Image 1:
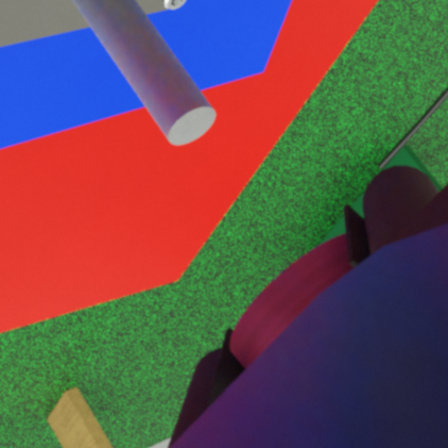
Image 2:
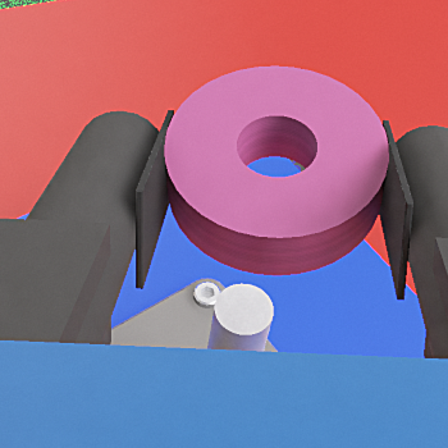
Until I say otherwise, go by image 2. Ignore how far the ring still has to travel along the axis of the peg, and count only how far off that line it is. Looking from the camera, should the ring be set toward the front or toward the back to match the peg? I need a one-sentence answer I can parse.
It should be set toward the back.

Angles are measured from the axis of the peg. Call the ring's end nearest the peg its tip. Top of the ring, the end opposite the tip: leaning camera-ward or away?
Camera-ward

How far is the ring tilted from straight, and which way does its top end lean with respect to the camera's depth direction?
1.7 degrees, top end toward the camera

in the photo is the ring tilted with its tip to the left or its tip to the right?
right

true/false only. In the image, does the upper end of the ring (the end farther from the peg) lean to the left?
true
